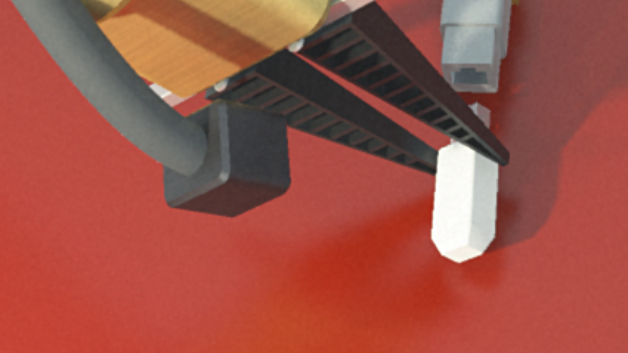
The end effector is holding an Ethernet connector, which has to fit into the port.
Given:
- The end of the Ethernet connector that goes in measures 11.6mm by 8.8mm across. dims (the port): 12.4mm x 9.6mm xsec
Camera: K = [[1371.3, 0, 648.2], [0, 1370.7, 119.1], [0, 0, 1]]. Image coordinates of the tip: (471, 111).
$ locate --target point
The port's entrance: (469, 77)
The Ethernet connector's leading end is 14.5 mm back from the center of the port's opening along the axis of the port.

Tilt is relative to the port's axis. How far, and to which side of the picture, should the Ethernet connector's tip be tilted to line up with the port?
2° to the right

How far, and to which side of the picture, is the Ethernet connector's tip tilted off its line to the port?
2° to the left

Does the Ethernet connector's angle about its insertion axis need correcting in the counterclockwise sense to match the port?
No.

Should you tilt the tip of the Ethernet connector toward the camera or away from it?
away

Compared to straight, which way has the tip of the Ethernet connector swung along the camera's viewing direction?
Toward the camera

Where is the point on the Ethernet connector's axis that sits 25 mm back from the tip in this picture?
(467, 174)

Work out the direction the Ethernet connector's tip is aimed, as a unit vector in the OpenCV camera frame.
[-0.01, -0.86, 0.52]

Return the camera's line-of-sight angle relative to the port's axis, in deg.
55

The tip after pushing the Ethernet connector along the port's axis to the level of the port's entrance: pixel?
(475, 77)
